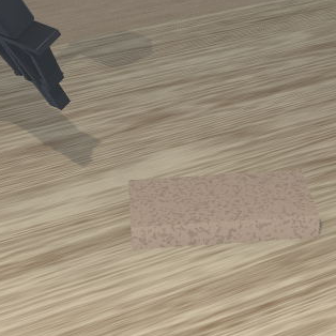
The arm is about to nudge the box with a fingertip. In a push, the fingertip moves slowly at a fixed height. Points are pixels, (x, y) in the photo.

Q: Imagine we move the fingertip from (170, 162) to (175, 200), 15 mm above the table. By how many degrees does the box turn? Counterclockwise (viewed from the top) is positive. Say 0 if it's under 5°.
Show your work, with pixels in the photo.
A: In the photo, it goes mostly down.
The center of mass is at (220, 207).
The push's line passes left of the center of mass.
Pushing down, left of the center of mass, turns it counterclockwise.
Answer: 25
